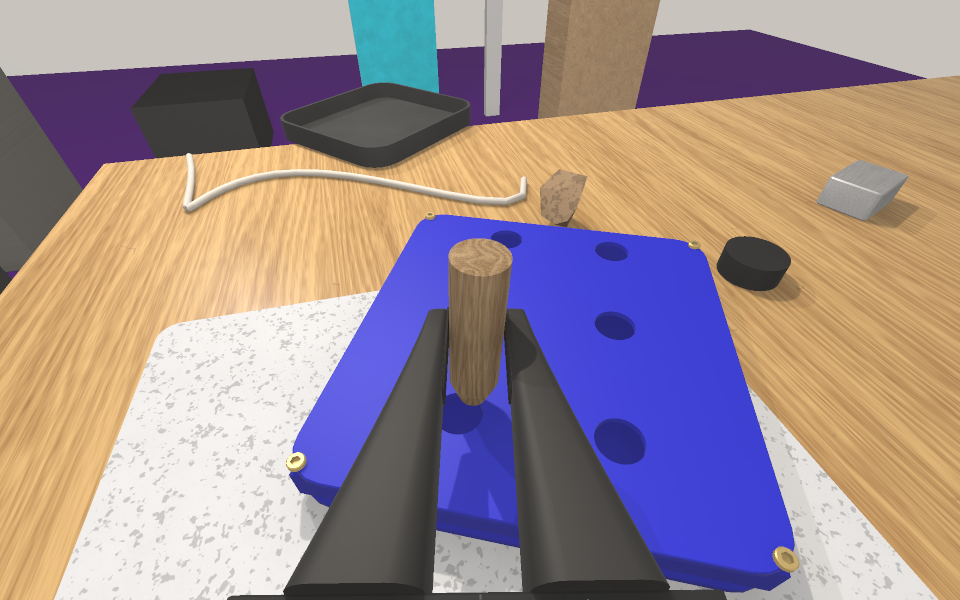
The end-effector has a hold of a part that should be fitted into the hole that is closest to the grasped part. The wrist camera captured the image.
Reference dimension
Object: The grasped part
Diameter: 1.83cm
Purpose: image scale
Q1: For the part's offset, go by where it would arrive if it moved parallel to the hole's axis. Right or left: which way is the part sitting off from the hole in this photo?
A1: right
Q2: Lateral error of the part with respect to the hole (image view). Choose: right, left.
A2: Right
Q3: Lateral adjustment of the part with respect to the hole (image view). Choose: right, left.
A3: Left
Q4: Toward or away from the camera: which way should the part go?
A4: Toward the camera
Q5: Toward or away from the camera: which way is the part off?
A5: Away from the camera
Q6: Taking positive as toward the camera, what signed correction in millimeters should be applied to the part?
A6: +5 mm
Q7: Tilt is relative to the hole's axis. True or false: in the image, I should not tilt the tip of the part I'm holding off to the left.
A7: True
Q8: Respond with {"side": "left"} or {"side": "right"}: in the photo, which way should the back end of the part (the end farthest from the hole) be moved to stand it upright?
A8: {"side": "left"}
